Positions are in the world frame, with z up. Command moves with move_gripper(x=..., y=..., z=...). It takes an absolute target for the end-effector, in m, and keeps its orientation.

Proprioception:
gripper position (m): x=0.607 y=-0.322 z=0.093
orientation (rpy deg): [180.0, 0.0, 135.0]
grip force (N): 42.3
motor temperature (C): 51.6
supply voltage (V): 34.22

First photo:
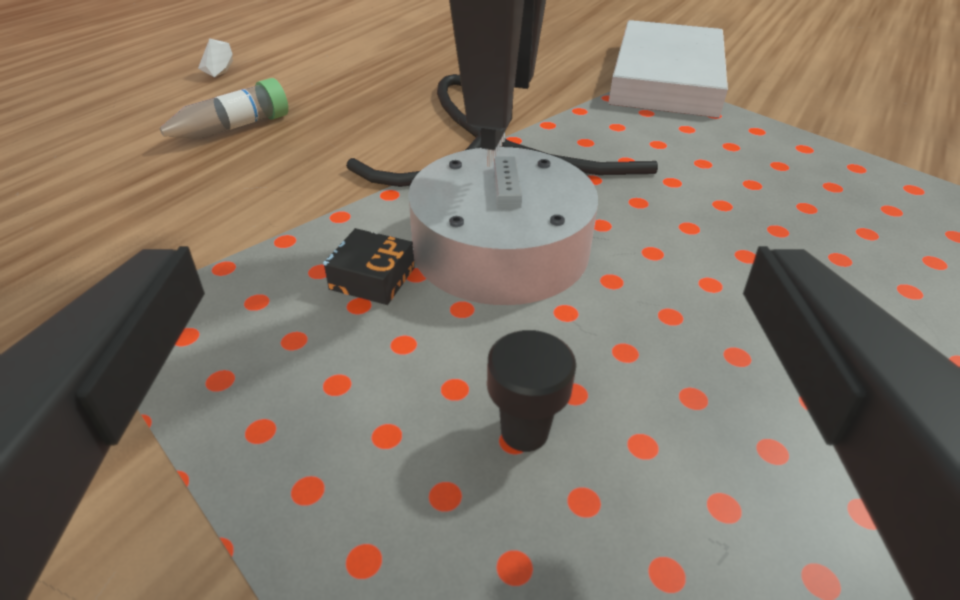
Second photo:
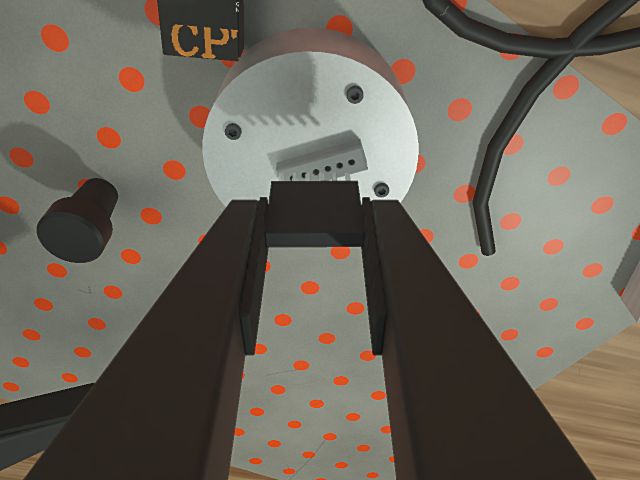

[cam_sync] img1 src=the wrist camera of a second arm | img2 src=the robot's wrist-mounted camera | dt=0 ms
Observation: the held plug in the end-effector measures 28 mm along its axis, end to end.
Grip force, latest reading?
42.3 N

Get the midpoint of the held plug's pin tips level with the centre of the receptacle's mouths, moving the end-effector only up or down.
move_gripper(x=0.607, y=-0.322, z=0.085)

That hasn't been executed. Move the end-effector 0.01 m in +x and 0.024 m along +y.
move_gripper(x=0.617, y=-0.298, z=0.093)
